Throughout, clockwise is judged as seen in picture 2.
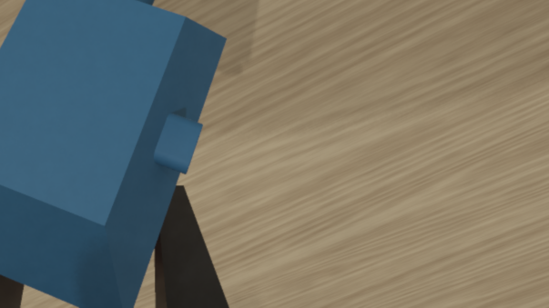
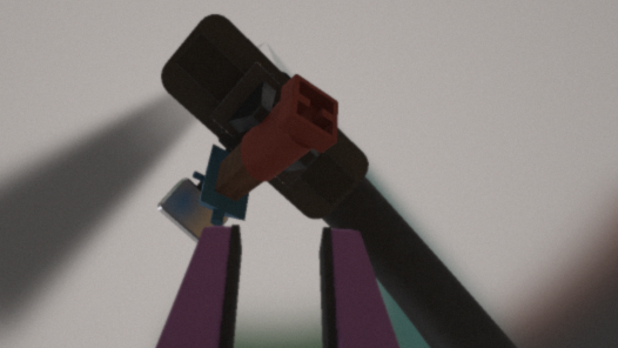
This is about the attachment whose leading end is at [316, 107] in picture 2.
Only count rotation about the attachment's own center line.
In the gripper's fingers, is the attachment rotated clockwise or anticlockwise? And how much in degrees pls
Anticlockwise, 19 deg
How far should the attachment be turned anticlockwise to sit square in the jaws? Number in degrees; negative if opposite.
-19
